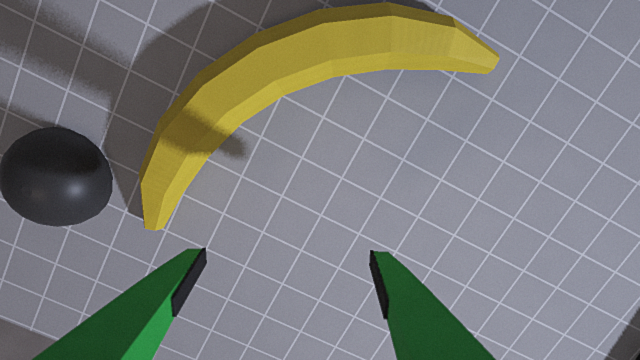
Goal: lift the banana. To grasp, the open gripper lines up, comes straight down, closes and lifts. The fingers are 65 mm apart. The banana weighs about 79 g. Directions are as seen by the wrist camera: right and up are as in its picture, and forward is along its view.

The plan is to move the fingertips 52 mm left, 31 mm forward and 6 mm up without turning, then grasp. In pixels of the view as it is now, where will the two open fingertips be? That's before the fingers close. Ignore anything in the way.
(117, 229) and (253, 231)

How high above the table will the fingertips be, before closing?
19 mm

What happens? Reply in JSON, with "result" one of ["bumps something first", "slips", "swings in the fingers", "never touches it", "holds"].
{"result": "never touches it"}

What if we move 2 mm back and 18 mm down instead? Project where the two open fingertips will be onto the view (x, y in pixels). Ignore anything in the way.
(205, 301) and (369, 303)

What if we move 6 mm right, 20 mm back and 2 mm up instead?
(208, 260) and (394, 262)

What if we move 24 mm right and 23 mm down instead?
(267, 312) and (429, 314)

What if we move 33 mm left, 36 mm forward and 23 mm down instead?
(160, 286) and (292, 288)

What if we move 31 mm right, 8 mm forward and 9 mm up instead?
(285, 229) and (439, 232)

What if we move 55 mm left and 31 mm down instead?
(68, 333) and (231, 335)
